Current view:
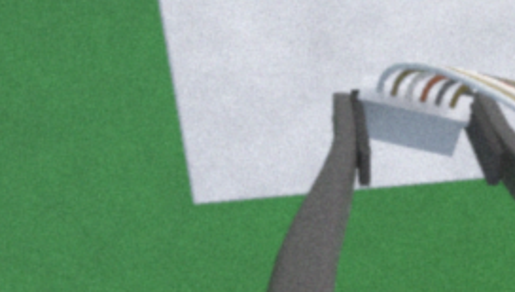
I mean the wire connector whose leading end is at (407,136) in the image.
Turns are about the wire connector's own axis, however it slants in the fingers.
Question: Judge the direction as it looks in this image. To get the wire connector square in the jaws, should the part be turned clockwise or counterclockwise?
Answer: counterclockwise
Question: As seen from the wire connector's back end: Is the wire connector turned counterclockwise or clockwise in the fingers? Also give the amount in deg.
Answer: clockwise, 15°
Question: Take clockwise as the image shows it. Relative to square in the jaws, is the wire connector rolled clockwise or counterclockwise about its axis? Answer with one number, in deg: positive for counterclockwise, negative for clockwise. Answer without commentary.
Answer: -15
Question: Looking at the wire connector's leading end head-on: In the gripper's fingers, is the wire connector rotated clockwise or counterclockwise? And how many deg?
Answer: counterclockwise, 15°
